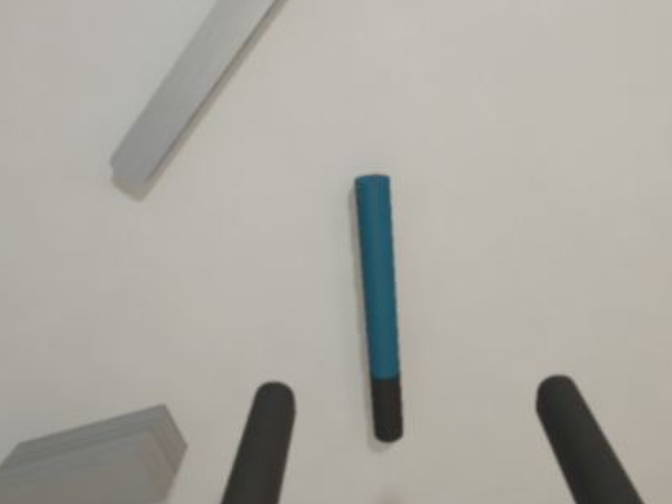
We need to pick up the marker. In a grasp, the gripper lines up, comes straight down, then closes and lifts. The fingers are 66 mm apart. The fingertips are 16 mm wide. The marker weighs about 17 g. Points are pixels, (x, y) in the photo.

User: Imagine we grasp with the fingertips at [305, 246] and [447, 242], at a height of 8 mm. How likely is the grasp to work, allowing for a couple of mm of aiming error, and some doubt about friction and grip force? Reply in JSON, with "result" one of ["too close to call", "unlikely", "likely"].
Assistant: {"result": "too close to call"}
